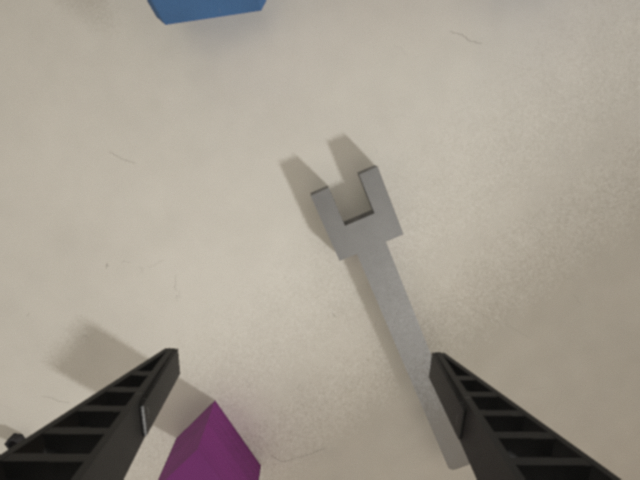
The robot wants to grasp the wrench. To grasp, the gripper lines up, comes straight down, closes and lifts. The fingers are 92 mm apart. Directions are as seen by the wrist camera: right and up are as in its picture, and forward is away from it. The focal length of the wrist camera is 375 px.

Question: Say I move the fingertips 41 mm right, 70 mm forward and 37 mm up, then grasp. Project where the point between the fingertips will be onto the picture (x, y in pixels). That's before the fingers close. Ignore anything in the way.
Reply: [384, 255]

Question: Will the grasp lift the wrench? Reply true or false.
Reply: false

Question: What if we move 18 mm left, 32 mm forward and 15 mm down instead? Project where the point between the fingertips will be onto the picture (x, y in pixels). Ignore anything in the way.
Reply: [268, 373]

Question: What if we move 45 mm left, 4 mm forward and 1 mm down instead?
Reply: [187, 361]

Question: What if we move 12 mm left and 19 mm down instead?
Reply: [273, 414]

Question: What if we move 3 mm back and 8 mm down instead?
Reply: [305, 386]

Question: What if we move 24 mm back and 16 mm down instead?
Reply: [303, 440]

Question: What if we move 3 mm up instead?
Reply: [306, 355]

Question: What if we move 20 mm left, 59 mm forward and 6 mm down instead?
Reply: [271, 338]
